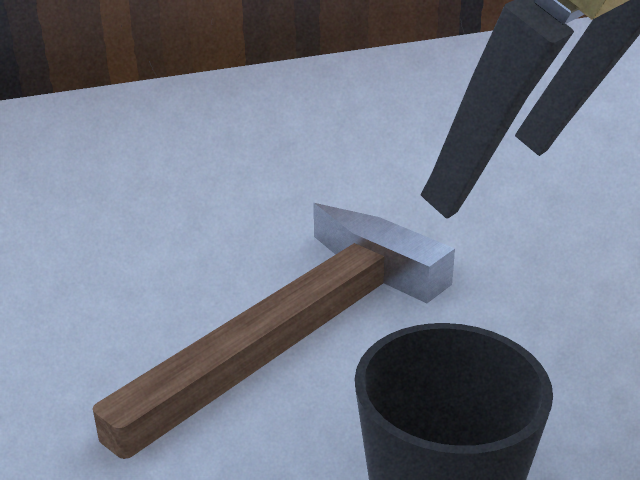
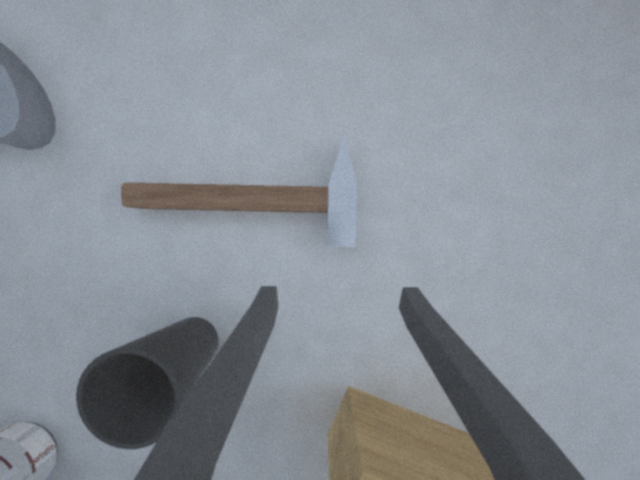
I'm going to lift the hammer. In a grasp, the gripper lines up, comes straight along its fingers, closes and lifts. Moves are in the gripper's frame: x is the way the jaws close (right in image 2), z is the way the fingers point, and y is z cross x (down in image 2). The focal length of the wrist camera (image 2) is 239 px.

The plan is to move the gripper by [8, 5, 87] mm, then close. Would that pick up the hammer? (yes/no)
yes

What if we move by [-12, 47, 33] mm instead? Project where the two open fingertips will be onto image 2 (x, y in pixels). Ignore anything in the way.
[274, 314] and [365, 315]

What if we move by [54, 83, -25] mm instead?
[359, 417] and [470, 418]
